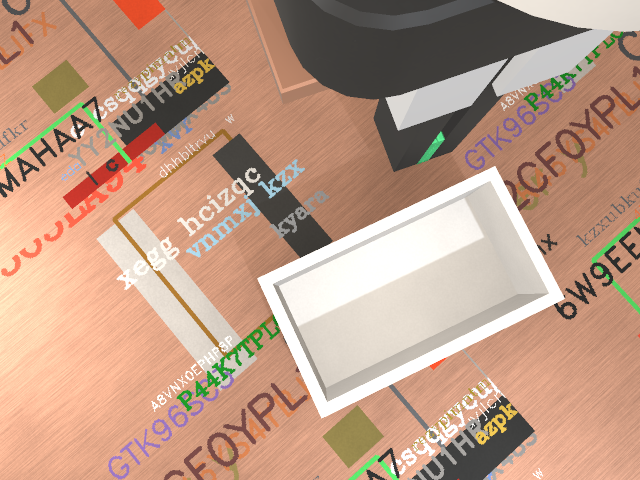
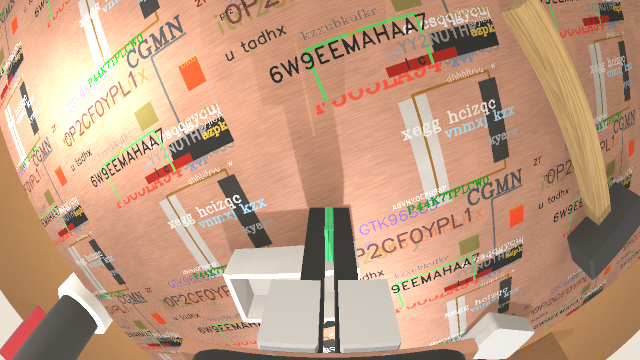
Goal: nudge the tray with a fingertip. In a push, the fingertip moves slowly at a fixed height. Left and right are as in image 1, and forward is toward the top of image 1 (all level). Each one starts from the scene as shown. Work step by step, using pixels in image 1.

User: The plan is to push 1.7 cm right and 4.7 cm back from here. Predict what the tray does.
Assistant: Center of mass: (401, 289)
Path: (411, 136) to (458, 256)
Looking along the push, its line passes 2.4 cm left of the center of mass.
Pushing on the left turns it clockwise.
Answer: It slides, and turns clockwise by about 30° (seen from above).

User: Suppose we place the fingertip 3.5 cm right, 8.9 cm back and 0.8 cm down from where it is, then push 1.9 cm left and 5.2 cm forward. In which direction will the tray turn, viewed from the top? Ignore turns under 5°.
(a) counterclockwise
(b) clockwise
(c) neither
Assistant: Center of mass: (401, 289)
Path: (502, 364) to (449, 231)
Looking along the push, its line passes 2.7 cm right of the center of mass.
Pushing on the right turns it counterclockwise.
Answer: a

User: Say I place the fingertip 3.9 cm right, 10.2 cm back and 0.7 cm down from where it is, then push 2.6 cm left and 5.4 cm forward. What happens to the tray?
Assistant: Center of mass: (401, 289)
Path: (514, 399) to (443, 258)
Looking along the push, its line passes 2.1 cm right of the center of mass.
Pushing on the right turns it counterclockwise.
Answer: It slides, and turns counterclockwise by about 30° (seen from above).
